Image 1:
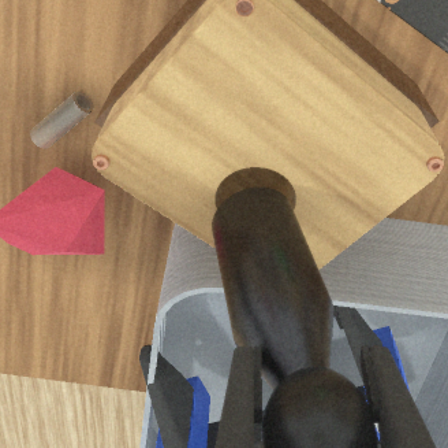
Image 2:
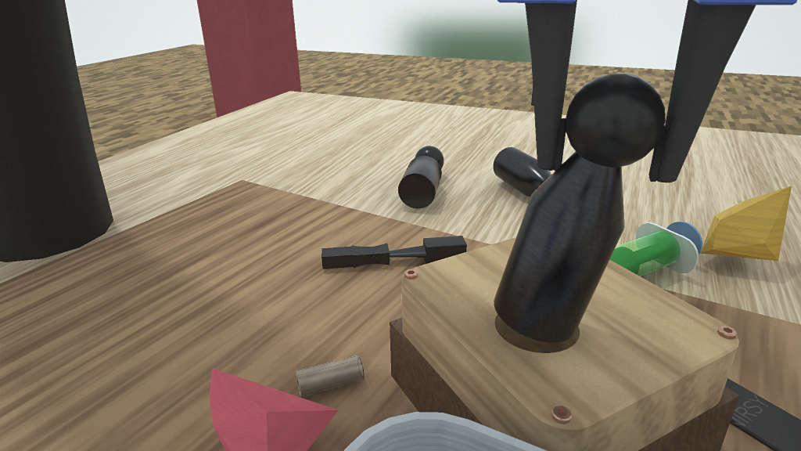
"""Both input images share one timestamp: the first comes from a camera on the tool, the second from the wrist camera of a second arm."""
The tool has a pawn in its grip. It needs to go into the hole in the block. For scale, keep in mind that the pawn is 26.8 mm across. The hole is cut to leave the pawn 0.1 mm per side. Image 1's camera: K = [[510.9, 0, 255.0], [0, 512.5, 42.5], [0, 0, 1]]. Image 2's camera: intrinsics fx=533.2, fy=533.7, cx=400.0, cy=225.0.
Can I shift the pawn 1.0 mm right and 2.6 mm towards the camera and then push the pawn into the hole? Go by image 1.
No. Swing the pawn's rear end 13° left, pivoting on its leading end. Then make that move, and push it straight in.
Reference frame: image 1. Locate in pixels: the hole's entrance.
(255, 200)
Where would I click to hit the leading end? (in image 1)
(252, 220)
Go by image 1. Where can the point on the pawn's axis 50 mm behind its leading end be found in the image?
(297, 366)
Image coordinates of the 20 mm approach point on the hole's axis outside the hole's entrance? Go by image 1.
(255, 246)
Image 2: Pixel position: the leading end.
(534, 314)
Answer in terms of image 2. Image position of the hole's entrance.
(536, 325)
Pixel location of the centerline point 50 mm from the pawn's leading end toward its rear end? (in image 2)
(592, 173)
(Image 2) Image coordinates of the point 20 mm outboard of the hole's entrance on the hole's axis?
(542, 273)
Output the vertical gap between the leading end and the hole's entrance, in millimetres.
6.2 mm
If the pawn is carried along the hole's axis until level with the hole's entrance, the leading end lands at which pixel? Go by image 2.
(532, 330)
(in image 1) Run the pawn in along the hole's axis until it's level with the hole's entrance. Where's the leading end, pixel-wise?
(252, 206)
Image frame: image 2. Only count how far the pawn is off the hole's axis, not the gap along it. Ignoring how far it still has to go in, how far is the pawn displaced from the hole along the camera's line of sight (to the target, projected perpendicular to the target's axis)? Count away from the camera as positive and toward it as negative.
-2.6 mm
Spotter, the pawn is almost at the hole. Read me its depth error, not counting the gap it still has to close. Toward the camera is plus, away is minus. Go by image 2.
+2.6 mm
